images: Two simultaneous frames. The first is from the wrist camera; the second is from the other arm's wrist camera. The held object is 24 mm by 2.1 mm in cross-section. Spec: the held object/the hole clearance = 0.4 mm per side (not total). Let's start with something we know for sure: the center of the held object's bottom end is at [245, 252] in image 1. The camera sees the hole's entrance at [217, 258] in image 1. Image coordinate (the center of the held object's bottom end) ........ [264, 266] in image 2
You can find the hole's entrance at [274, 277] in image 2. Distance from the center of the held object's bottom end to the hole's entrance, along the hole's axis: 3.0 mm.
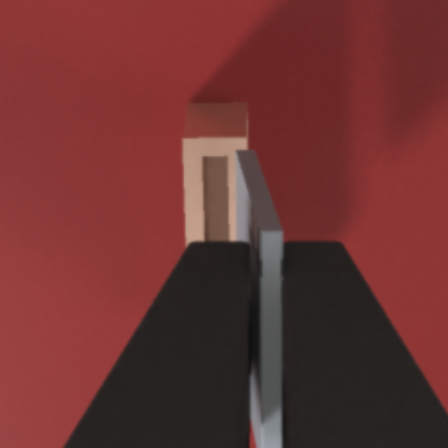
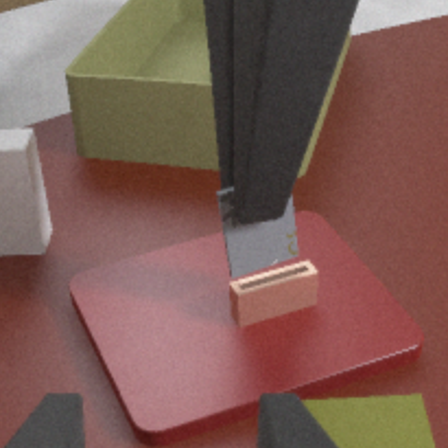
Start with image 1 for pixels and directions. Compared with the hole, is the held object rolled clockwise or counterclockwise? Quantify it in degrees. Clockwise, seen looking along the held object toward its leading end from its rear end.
clockwise, 1 deg

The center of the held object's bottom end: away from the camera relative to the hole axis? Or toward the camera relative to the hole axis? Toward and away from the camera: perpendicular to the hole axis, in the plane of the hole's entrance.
toward

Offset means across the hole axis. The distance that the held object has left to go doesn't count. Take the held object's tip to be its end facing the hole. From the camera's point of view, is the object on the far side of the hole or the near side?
The near side

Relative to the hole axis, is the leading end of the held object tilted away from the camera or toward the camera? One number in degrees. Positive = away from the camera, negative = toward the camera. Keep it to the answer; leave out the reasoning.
5

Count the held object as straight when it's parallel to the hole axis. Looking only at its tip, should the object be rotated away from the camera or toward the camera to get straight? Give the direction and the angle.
Toward the camera, 5°
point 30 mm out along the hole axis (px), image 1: [208, 373]
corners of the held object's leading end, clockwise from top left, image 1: [235, 149], [254, 149], [255, 350], [237, 351]
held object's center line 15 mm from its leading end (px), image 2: [259, 227]
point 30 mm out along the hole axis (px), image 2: [274, 201]
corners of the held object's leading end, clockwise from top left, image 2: [230, 276], [295, 253], [298, 256], [232, 279]
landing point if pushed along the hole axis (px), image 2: [264, 273]
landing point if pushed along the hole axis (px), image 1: [245, 242]

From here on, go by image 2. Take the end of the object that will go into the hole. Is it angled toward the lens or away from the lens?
Toward the lens
